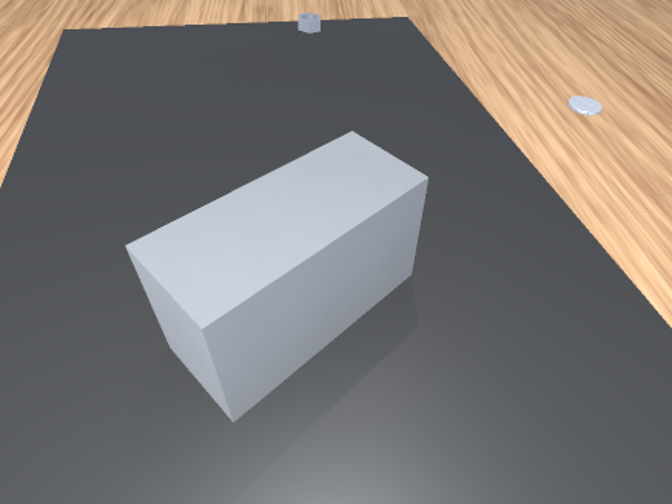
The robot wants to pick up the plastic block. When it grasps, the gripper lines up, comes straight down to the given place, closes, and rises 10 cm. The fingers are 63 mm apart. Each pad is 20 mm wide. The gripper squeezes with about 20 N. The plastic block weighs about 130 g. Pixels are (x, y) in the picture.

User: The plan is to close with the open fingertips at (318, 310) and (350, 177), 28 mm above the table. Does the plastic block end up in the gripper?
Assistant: No.
